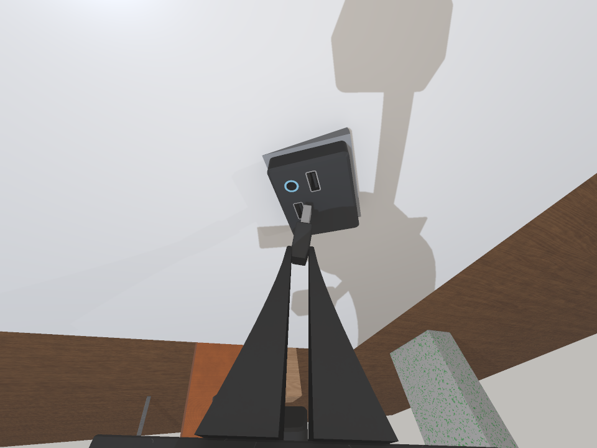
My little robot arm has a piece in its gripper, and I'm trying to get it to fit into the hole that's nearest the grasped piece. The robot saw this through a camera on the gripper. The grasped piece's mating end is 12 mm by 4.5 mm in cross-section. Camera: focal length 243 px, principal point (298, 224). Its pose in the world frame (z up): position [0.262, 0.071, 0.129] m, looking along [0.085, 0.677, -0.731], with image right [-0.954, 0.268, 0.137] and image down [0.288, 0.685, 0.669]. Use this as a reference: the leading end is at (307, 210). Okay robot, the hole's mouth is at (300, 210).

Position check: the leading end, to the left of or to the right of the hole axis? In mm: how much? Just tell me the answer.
4.3 mm right
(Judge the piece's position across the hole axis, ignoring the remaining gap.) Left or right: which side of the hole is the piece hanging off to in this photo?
right
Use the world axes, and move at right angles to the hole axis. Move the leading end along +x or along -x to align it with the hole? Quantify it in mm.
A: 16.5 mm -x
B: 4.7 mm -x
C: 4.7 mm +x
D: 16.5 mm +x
C
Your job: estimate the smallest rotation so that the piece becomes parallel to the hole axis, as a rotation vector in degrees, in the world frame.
[14, -13, -2]
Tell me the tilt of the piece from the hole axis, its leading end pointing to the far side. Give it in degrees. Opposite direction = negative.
-17
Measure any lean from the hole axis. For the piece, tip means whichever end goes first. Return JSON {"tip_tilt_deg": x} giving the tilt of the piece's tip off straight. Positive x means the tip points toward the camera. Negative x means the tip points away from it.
{"tip_tilt_deg": 17}
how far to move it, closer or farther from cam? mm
farther, 2.4 mm
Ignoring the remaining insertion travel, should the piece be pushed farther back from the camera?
Yes.
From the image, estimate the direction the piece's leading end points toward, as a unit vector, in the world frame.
[-0.37, -0.24, -0.90]
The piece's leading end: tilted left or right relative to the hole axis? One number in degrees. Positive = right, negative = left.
9
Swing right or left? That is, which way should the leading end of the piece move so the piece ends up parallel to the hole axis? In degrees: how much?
9° left
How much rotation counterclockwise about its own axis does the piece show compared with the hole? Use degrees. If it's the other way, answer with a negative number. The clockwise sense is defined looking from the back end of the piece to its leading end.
-16
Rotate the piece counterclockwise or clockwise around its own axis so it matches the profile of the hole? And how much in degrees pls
16° counterclockwise
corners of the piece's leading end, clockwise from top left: (303, 204), (311, 205), (311, 215), (303, 214)
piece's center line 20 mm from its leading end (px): (302, 240)
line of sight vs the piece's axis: 59°
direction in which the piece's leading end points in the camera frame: [0.17, -0.87, 0.46]
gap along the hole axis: 2.1 mm
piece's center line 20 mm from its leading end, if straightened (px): (307, 235)
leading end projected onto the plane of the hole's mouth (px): (307, 208)
